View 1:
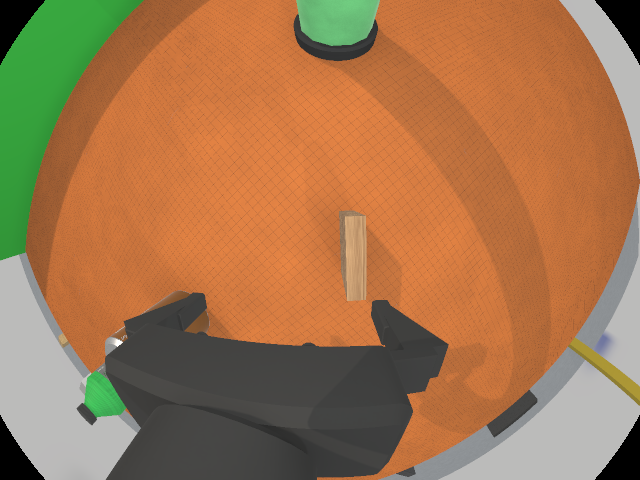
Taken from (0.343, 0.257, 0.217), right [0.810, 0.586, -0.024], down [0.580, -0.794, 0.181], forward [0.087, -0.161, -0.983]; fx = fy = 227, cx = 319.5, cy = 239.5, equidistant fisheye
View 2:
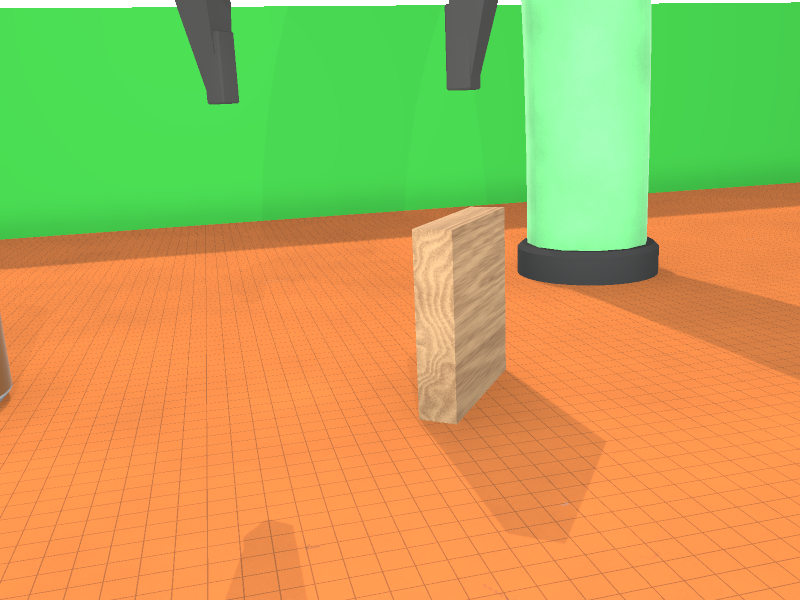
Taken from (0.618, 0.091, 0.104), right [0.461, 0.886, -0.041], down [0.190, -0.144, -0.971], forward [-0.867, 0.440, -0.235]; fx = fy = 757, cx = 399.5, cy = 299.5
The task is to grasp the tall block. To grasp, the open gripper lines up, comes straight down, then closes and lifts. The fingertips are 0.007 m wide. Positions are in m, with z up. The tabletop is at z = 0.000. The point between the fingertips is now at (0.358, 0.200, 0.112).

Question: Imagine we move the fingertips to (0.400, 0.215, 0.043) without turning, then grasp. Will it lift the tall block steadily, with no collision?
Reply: Yes.

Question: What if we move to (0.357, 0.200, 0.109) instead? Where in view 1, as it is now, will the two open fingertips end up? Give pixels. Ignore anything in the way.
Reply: (207, 299) and (370, 306)

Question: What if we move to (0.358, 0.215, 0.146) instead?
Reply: (183, 308) and (413, 318)

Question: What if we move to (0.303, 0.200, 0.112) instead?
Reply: (143, 245) and (283, 248)

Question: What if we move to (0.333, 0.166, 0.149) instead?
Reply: (124, 338) and (285, 374)
